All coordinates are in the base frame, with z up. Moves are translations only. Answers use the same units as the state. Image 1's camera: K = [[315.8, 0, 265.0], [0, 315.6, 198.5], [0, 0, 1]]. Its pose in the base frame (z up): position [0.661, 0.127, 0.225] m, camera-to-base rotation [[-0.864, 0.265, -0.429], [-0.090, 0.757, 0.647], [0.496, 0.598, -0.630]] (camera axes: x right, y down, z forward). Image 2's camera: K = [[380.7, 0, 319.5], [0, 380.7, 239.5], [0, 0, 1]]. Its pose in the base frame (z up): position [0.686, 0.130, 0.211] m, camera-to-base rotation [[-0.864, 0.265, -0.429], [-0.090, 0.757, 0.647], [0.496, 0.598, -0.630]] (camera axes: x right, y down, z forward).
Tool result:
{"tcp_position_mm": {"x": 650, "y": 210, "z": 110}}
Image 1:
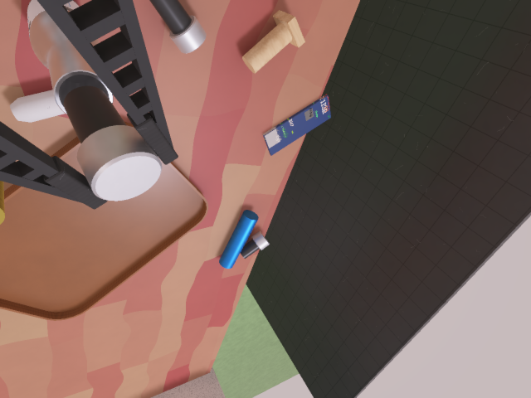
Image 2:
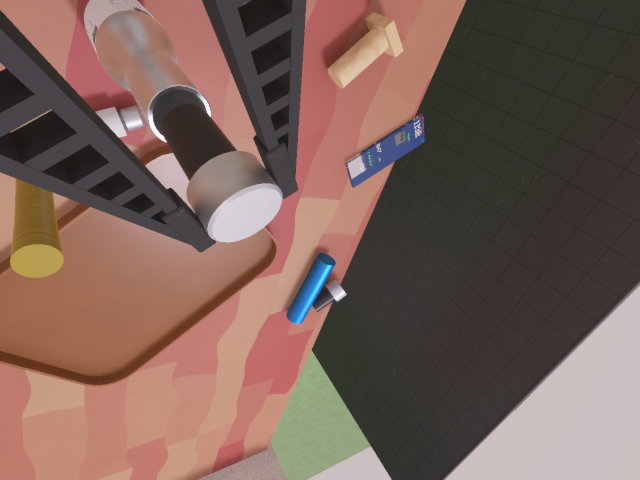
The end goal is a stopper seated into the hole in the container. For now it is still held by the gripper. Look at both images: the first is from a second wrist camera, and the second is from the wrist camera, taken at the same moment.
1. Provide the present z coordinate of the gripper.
110

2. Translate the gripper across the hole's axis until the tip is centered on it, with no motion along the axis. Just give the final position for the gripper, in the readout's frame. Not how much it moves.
{"x": 650, "y": 210, "z": 110}
